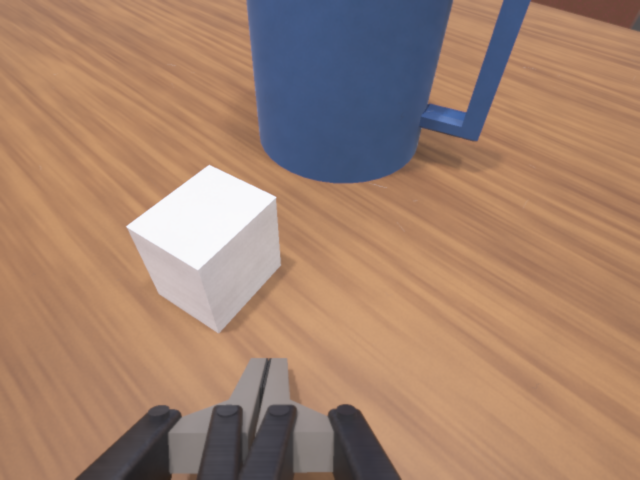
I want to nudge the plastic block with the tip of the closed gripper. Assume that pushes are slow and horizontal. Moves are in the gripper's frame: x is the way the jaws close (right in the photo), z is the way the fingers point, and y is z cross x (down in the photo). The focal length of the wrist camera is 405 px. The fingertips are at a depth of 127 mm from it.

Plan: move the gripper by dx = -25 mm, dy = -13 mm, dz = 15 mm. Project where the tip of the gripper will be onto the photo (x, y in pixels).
(201, 315)

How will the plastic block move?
It slides, and turns clockwise by about 20° (seen from above).

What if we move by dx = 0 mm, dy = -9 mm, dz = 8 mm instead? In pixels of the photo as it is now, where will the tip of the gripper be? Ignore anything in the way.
(271, 336)
